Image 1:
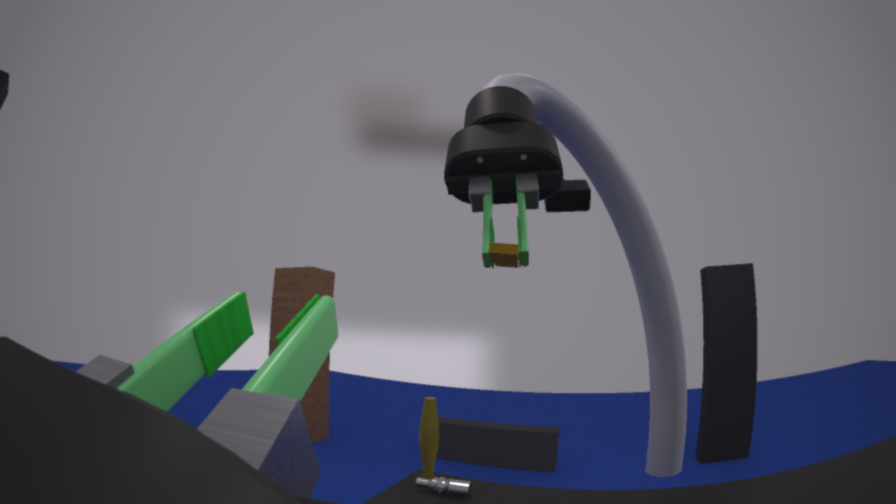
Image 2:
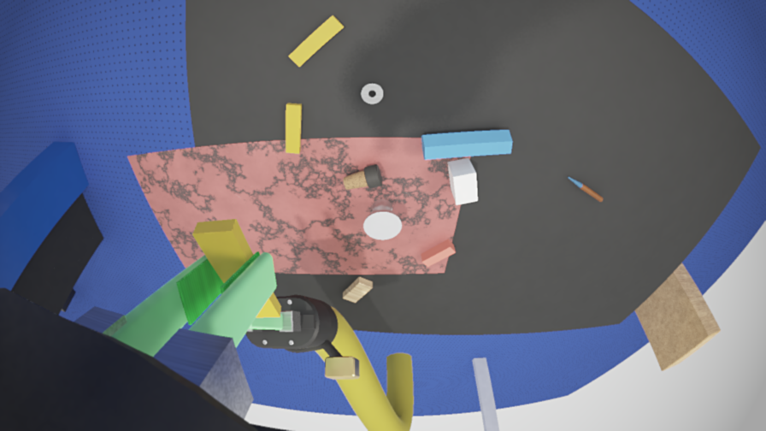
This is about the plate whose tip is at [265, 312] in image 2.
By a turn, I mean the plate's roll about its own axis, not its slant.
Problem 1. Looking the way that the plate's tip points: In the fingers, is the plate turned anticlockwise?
yes
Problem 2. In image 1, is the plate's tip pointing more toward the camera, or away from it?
toward
